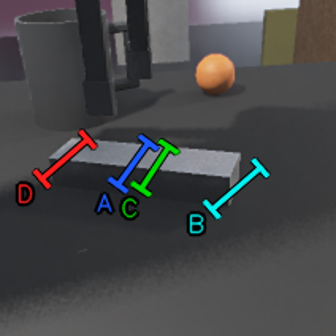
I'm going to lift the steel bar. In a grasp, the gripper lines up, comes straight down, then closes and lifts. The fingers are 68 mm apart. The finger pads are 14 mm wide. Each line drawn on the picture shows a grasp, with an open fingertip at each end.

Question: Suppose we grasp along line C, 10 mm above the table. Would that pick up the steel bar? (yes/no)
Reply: yes
